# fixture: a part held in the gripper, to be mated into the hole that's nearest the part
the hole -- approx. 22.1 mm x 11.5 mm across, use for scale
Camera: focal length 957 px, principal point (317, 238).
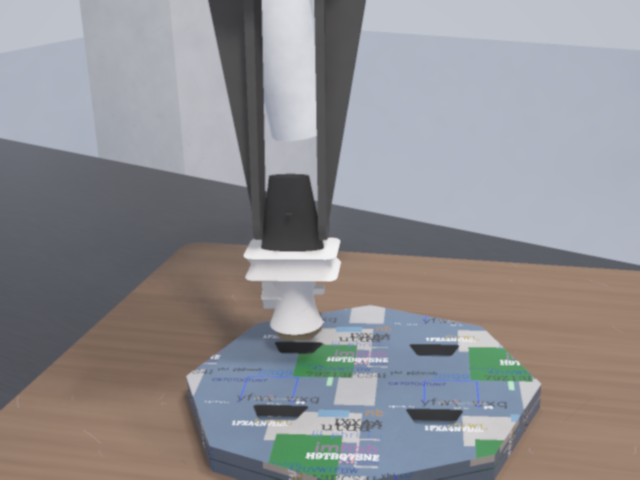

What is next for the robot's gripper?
It's lined up and straight, so slide it straight in.
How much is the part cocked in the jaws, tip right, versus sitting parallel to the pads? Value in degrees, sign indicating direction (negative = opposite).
0
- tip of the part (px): (297, 334)
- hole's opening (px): (297, 347)
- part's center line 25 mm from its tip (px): (294, 282)
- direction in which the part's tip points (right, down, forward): [0.04, 0.93, 0.35]
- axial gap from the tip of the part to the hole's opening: 6.4 mm
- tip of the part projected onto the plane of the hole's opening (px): (297, 347)
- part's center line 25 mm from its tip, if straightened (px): (294, 282)
